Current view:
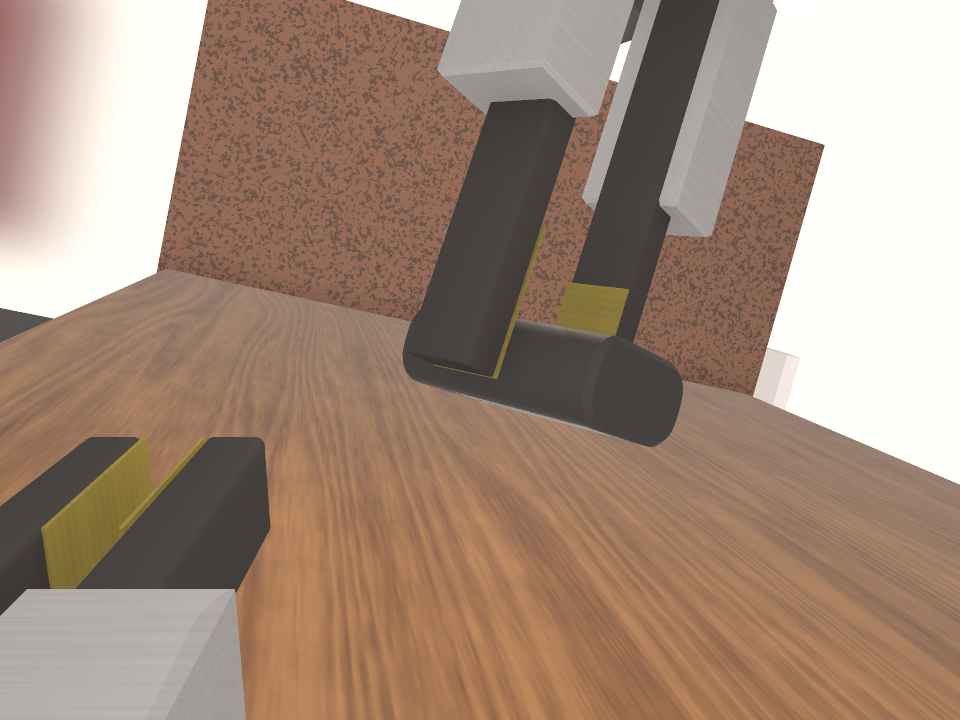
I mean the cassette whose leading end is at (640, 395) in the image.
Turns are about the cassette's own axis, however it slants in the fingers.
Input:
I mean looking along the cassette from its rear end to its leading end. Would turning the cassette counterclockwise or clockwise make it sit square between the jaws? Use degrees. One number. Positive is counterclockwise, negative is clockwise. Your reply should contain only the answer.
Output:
4
